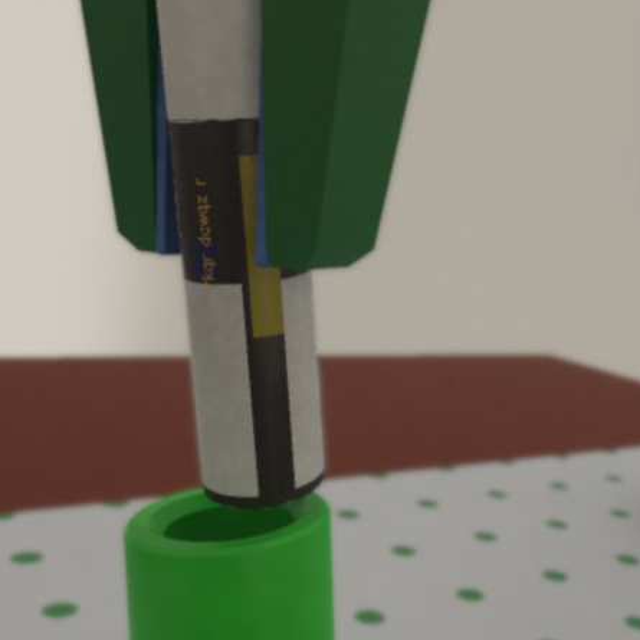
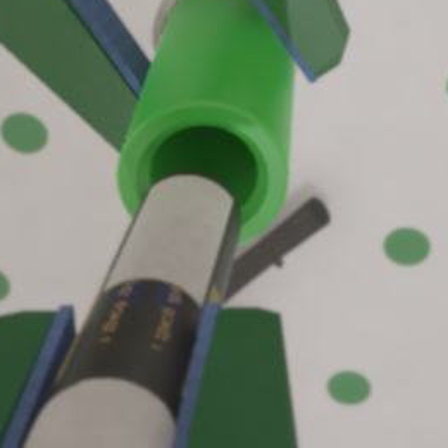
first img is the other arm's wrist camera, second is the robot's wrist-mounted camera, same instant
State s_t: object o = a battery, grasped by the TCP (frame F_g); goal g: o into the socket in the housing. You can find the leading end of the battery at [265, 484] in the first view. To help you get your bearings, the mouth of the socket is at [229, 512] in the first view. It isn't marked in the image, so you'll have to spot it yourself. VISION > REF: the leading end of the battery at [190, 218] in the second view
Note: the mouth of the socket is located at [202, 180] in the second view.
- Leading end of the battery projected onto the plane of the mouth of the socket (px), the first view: [265, 504]
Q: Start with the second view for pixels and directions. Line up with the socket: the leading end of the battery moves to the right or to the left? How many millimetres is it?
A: 0 mm
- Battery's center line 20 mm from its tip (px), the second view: [144, 342]
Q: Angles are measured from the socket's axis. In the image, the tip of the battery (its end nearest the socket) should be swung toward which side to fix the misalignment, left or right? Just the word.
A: left
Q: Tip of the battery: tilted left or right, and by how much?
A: Right by 4.5°
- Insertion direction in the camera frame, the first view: [0.02, 0.99, 0.10]
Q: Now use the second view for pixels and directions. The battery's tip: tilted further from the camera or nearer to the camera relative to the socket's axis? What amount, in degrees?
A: Further, 4.9°
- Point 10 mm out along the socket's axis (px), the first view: [224, 398]
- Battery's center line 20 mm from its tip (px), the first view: [247, 262]
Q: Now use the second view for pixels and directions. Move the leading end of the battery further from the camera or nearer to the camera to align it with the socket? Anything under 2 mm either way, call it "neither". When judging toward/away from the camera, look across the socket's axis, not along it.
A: Nearer
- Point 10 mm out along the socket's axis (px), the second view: [190, 241]
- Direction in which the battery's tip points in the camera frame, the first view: [0.02, 0.98, 0.21]
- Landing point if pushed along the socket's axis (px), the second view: [192, 208]
